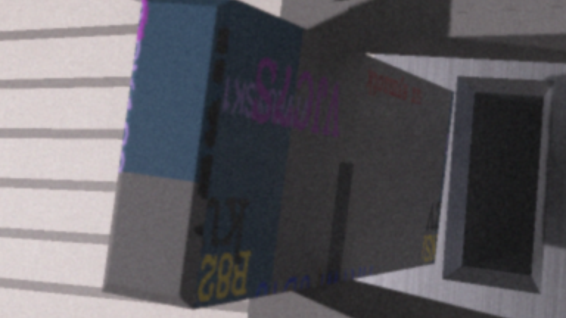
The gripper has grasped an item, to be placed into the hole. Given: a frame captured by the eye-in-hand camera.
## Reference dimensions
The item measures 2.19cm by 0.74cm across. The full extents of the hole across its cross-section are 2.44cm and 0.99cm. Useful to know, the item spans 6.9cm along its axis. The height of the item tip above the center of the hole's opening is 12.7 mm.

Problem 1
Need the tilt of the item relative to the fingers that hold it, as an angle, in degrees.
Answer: 58

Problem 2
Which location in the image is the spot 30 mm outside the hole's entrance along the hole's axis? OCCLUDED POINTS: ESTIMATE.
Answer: (414,183)

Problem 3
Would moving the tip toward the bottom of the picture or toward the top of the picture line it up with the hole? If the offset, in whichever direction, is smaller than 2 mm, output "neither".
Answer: neither

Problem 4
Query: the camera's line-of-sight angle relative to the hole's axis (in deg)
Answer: 18

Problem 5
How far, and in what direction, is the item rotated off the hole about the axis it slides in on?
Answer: 2 degrees clockwise

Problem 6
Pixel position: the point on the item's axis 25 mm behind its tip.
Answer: (357,167)

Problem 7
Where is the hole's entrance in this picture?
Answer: (497,182)

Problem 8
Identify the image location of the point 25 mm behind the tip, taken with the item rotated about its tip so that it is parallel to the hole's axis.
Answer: (331,173)

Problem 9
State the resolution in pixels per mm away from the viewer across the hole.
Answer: 7.1

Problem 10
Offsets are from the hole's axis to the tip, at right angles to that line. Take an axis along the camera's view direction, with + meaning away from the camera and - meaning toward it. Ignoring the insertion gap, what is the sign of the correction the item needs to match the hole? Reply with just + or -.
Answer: -

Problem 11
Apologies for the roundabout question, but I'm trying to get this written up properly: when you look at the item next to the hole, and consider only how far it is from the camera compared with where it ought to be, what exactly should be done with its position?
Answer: Move it closer to the camera

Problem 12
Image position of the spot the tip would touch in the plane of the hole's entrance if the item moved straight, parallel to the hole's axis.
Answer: (452,174)

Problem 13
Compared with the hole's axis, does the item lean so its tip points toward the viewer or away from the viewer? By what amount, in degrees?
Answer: 7° away

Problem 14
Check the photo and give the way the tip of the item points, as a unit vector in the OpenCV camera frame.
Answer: [0.39, 0.12, 0.92]

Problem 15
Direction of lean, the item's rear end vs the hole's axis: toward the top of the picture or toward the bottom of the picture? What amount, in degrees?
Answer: 1° up

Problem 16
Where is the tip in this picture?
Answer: (418,173)
